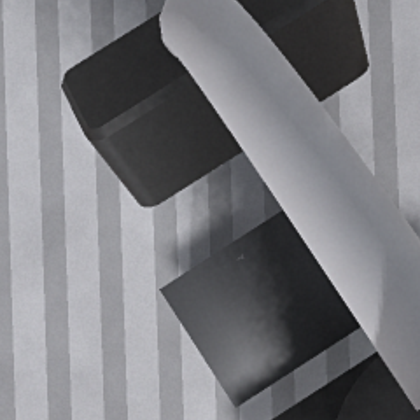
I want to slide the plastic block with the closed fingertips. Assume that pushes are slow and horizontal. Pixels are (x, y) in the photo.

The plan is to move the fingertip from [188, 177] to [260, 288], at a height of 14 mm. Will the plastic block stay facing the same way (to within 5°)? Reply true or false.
true
